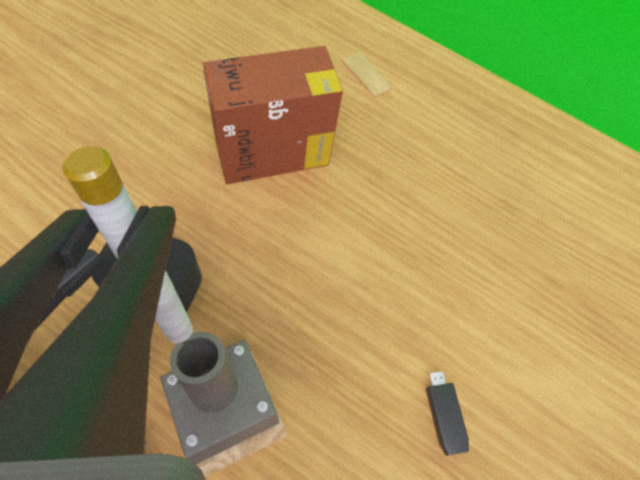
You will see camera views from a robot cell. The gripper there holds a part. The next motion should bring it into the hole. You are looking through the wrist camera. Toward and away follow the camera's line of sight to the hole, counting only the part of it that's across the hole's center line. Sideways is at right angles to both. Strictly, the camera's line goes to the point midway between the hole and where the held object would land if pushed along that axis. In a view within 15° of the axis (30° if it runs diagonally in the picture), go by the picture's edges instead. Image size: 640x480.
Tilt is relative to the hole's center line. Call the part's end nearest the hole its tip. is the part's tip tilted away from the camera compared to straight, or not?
yes
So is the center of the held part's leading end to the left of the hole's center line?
yes
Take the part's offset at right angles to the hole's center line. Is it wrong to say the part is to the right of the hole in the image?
Yes
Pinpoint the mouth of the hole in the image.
(197, 356)
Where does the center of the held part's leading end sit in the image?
(185, 342)
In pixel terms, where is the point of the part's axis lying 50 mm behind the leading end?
(152, 282)
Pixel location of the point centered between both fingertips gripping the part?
(122, 213)
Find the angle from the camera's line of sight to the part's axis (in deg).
25°
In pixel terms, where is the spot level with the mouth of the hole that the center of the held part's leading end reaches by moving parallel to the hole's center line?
(194, 358)
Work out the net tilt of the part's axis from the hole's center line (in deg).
2°
